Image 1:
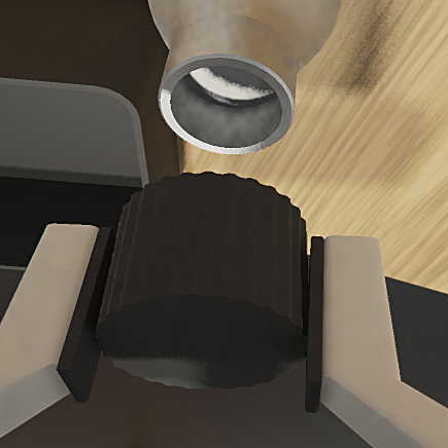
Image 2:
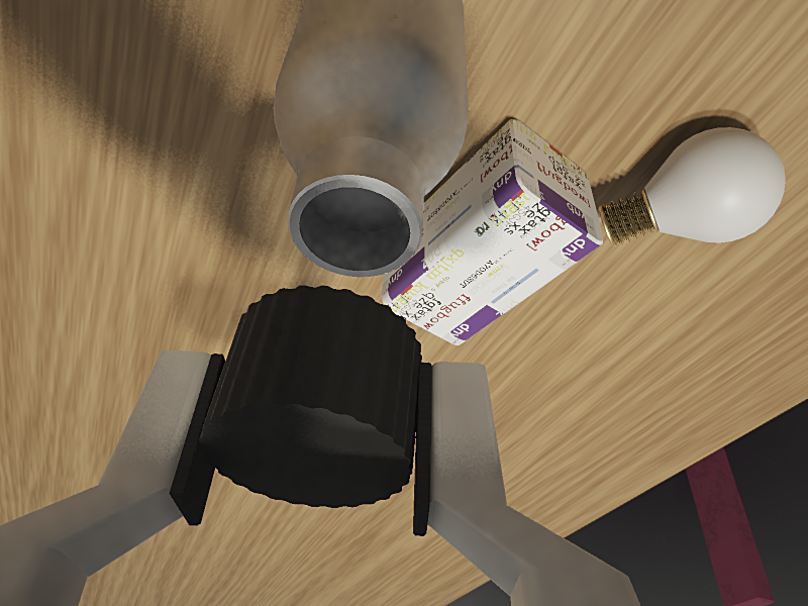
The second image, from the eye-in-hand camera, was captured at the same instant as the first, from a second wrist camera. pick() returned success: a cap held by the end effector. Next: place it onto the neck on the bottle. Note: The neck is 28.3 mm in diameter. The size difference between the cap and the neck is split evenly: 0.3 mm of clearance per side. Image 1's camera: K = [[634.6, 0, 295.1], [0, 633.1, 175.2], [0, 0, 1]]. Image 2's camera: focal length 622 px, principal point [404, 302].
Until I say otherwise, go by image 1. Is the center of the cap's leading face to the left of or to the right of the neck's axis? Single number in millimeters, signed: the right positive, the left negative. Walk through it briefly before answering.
Leading end at [214, 231], neck at [226, 109]
Gap along the axis ≈ 31.0 mm
Pushed straight on, it lands at [232, 110]
Its miss has a component of 6.7 px to the right
Scale that way ≈ 4.86 px/mm
Offset = 6.7 / 4.86 = 1.4 mm
=> 1.4
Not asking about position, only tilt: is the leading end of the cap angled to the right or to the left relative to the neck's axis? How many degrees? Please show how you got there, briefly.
Leading end at [214, 231]
20 mm back along its center line: [204, 336]
If it were straight, that would be at [198, 336]
The difference has a component of 5.6 px to the right
At about 6.5 px/mm, that's 5.6 / 6.5 = 0.9 mm
Its back end leans asin(0.9 / 20) = 3° that way, so its leading end points to the left
=> left, 3°
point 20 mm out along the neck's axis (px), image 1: [214, 183]
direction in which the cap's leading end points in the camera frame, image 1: [-0.01, -0.76, 0.65]
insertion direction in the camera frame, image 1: [0.04, -0.75, 0.66]
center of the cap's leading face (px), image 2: [330, 348]
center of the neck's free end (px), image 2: [354, 231]
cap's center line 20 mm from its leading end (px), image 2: [308, 451]
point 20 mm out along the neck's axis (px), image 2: [344, 303]
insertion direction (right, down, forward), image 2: [0.04, -0.75, 0.66]
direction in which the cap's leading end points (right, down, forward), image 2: [0.09, -0.74, 0.67]
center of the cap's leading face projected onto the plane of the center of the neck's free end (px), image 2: [348, 230]
